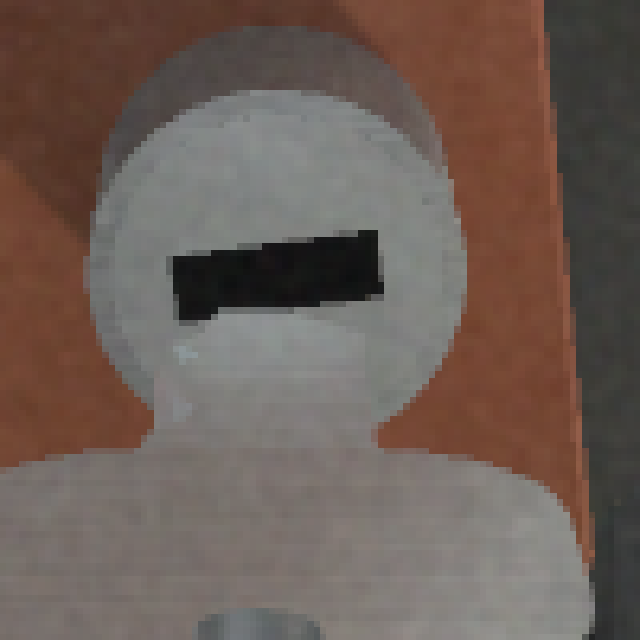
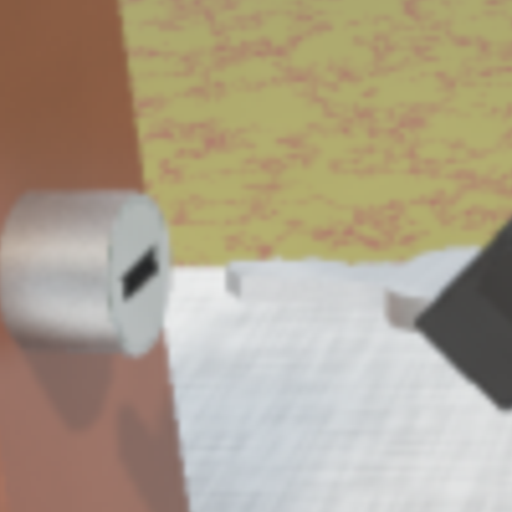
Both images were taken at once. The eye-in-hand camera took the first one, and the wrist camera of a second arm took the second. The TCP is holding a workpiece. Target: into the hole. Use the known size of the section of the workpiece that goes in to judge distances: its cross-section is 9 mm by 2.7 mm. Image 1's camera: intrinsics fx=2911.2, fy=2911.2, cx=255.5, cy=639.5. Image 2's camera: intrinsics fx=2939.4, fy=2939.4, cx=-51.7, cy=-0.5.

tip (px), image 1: (250, 342)
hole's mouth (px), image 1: (276, 276)
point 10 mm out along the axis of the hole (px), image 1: (279, 348)
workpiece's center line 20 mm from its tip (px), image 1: (253, 509)
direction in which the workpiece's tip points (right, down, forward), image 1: [-0.01, -0.39, 0.92]
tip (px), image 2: (230, 276)
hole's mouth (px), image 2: (139, 274)
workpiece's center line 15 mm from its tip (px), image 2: (365, 284)
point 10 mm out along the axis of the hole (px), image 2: (226, 276)
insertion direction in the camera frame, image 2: [-0.89, 0.01, 0.46]
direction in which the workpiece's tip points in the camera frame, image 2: [-0.89, -0.01, 0.46]
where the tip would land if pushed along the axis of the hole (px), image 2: (144, 273)
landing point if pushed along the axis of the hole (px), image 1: (250, 271)

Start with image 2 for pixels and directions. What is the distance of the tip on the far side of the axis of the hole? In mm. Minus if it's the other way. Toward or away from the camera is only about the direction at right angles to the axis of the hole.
1.2

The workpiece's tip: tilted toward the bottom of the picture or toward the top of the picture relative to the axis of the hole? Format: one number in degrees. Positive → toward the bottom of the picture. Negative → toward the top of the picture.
-1.4

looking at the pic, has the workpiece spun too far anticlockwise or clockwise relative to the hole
clockwise

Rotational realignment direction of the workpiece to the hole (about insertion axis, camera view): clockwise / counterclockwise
counterclockwise

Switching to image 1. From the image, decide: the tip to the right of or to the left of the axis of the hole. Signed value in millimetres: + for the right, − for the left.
-1.2

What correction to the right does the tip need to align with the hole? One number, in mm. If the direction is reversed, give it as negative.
1.2
